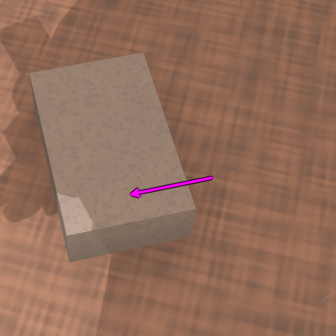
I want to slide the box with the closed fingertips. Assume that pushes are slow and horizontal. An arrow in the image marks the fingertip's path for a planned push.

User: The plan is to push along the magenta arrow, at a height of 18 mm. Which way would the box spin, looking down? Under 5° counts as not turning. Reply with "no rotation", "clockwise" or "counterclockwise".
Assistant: clockwise
